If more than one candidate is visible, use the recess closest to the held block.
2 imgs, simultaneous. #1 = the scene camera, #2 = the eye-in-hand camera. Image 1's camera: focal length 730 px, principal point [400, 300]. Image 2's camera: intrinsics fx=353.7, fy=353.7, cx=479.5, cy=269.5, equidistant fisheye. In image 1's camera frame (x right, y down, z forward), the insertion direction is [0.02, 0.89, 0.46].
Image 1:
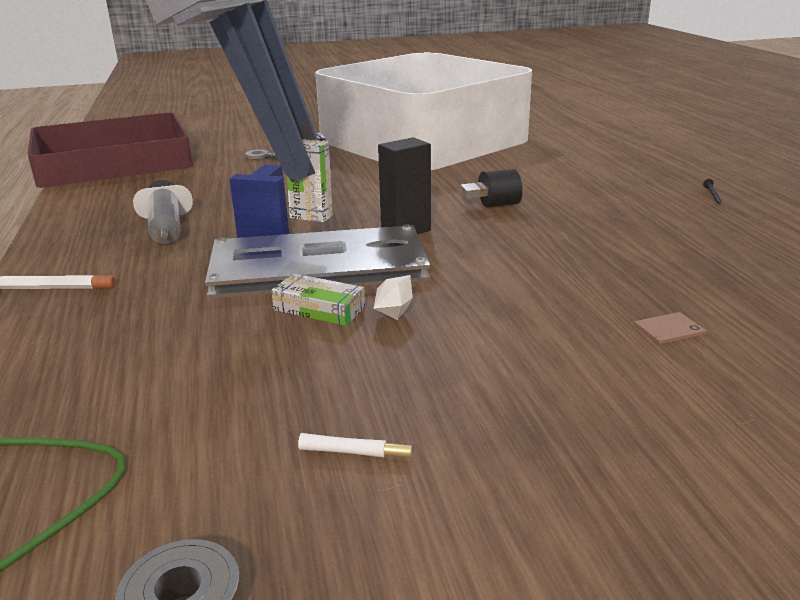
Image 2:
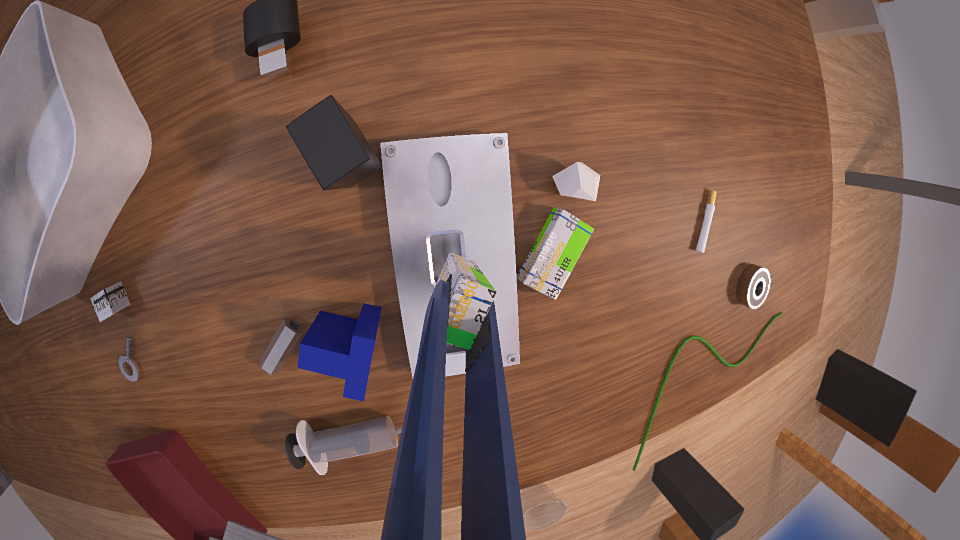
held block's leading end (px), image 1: [311, 216]
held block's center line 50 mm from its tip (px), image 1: [306, 144]
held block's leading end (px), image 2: [453, 280]
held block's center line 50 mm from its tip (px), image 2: [465, 314]
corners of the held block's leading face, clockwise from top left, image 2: [449, 251], [476, 262], [456, 307], [430, 297]
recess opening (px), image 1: [322, 248]
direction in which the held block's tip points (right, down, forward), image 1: [0.01, 0.90, 0.43]
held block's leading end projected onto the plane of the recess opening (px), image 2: [448, 269]
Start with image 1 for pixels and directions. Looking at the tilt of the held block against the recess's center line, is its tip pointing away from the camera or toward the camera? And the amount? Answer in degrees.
toward, 2°
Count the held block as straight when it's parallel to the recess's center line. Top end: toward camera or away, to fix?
toward
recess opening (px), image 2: [447, 258]
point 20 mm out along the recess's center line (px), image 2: [451, 266]
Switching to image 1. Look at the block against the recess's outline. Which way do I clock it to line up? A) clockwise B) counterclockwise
B
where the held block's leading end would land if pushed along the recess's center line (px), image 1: [313, 248]
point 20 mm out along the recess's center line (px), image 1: [320, 221]
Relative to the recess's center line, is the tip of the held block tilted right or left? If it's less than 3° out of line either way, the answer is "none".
none
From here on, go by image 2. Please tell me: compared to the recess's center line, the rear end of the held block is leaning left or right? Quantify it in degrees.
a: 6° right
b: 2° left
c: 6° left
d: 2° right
b
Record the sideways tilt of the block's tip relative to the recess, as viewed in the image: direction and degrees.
Right, 2°
